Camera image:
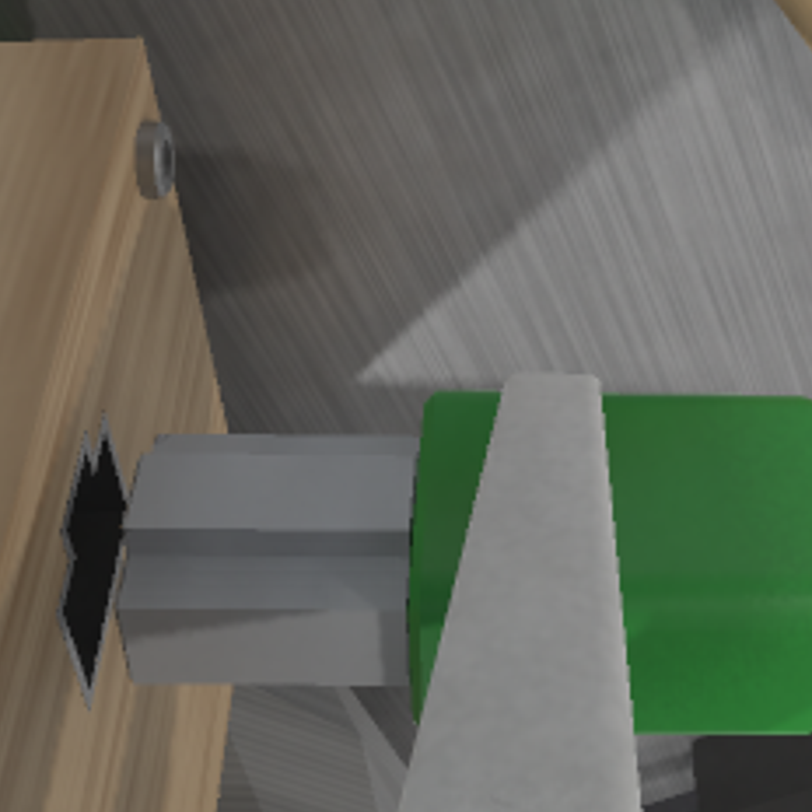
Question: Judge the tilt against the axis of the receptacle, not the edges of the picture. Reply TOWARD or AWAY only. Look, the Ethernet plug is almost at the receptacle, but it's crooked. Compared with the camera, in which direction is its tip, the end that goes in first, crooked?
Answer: TOWARD
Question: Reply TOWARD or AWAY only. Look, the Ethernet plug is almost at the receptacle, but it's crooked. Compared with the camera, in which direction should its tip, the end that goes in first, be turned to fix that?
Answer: AWAY
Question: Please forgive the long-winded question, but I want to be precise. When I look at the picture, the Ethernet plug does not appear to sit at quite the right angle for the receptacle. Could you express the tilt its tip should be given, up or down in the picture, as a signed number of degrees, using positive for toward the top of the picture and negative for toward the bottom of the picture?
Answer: -3°
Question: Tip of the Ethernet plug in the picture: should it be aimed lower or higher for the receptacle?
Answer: lower
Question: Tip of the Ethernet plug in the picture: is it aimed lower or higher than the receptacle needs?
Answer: higher
